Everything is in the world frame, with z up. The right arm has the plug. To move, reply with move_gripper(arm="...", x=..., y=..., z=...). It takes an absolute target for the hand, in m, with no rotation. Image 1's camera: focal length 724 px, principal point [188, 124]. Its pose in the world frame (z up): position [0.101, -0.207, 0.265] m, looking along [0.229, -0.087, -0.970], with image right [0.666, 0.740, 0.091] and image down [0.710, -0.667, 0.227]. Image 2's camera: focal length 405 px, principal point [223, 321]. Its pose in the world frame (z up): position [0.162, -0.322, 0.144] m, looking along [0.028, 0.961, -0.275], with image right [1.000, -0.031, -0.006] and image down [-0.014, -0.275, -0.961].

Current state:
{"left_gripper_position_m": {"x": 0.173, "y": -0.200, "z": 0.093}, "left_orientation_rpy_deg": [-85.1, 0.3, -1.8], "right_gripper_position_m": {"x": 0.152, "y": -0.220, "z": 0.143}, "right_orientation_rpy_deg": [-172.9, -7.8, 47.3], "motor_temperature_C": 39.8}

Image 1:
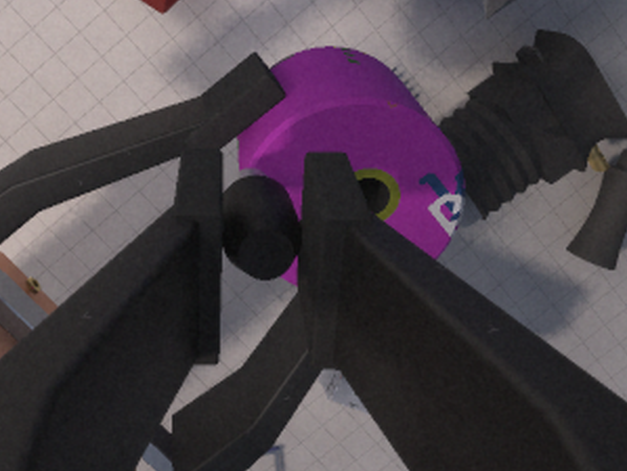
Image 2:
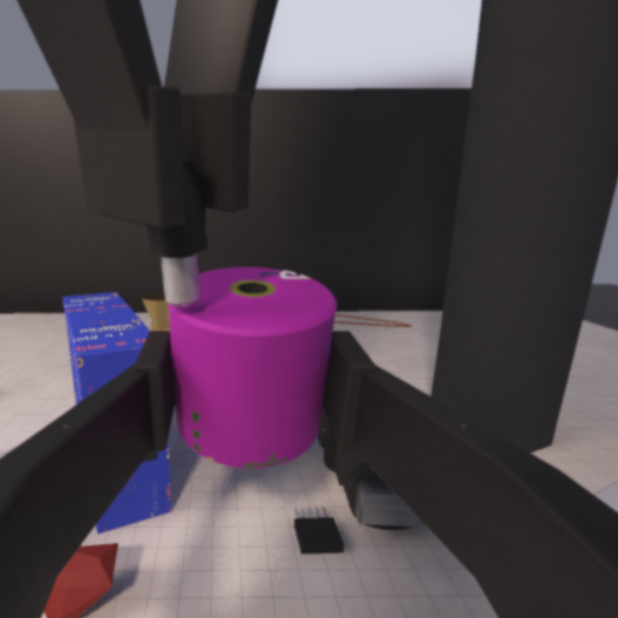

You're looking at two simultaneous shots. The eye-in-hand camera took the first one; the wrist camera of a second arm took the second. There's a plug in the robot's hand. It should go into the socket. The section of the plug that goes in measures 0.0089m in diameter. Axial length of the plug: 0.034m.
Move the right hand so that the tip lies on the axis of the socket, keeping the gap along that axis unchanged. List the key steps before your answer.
Now at {"x": 0.152, "y": -0.220, "z": 0.143}
Move by {"x": 0.020, "y": 0.017, "z": 0.003}
x: 0.152 + 0.020 = 0.172
y: -0.220 + 0.017 = -0.203
z: 0.143 + 0.003 = 0.146
So: move_gripper(arm="right", x=0.172, y=-0.203, z=0.146)

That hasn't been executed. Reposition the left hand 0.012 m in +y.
move_gripper(arm="left", x=0.173, y=-0.188, z=0.093)

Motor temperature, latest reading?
39.8 C
